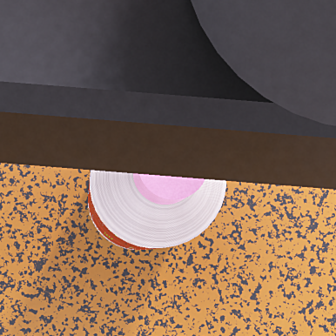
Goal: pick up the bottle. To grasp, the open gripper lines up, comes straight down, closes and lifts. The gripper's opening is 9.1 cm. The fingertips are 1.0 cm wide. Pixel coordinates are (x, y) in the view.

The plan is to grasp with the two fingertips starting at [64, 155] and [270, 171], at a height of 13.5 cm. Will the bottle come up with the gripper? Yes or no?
Yes
